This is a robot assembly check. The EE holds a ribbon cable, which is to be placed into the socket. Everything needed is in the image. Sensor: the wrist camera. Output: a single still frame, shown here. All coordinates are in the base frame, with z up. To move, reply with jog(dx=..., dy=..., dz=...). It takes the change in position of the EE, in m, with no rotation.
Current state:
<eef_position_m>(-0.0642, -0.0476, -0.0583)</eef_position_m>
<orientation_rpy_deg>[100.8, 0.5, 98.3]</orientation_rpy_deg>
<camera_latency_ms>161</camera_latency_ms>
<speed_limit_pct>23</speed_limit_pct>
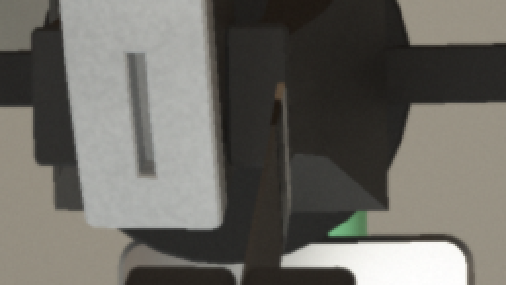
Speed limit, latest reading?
23%
